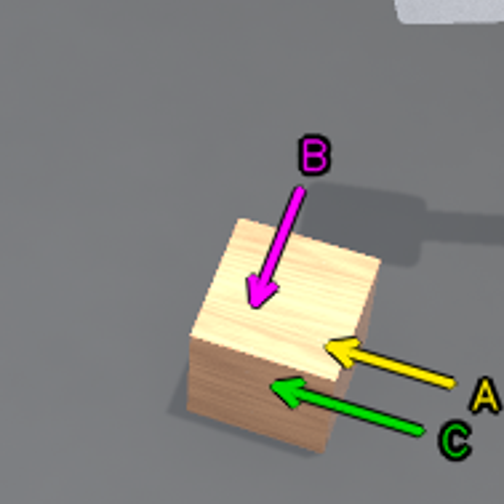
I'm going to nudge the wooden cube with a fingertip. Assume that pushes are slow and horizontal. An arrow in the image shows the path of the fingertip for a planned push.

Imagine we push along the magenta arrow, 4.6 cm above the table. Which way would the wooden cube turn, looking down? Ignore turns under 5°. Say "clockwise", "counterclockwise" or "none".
counterclockwise
